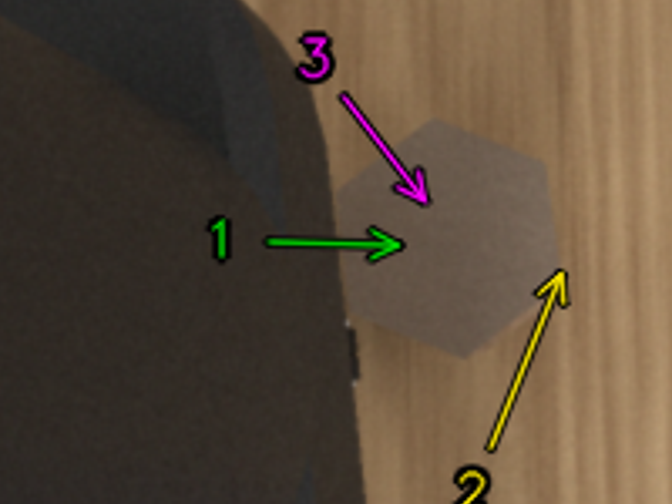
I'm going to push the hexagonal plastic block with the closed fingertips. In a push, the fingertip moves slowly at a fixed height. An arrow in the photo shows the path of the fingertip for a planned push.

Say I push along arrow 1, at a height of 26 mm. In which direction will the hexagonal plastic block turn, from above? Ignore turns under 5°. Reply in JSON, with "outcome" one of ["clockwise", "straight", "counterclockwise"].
{"outcome": "straight"}
